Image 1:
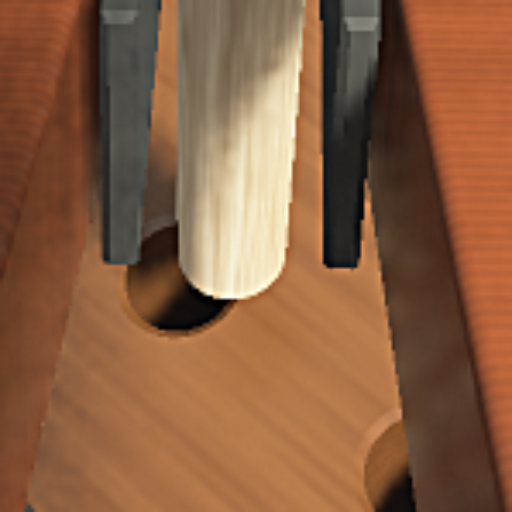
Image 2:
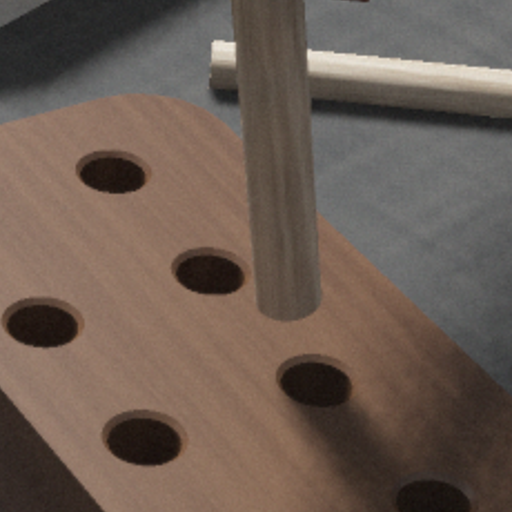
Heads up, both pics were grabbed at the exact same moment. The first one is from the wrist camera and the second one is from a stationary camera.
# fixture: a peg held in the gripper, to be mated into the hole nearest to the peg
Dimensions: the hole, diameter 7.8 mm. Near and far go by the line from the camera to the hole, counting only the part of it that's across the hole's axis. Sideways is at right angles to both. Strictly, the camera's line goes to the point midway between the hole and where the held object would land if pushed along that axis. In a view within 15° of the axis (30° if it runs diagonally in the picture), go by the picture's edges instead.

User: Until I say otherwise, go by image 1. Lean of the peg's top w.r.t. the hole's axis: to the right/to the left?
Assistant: right

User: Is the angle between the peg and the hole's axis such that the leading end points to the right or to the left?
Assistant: left

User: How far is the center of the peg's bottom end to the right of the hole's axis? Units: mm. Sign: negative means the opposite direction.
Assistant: 3.8

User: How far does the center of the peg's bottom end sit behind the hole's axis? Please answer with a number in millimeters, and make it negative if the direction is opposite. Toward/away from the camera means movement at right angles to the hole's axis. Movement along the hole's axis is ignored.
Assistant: -3.2

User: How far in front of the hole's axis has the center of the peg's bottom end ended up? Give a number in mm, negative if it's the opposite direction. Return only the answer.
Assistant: 3.2

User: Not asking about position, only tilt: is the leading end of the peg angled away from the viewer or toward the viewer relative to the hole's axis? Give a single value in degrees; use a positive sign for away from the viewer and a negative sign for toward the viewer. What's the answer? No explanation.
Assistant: -3.5

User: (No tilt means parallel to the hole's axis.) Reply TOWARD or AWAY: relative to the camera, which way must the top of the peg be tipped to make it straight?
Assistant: TOWARD
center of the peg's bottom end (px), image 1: [231, 249]
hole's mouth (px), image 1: [179, 273]
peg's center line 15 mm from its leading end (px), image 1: [236, 128]
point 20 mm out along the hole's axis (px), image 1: [134, 154]
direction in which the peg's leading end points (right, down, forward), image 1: [-0.08, 0.67, 0.74]
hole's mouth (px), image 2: [317, 380]
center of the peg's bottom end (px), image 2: [288, 299]
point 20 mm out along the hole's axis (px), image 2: [339, 228]
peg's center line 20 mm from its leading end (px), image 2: [278, 149]
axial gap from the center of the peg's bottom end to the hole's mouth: 8.3 mm
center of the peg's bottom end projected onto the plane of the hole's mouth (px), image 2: [280, 360]
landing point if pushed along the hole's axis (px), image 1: [246, 294]

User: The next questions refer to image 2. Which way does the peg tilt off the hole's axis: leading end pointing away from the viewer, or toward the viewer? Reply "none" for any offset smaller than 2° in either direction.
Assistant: away

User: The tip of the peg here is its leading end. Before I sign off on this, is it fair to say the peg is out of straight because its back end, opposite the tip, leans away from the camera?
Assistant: No
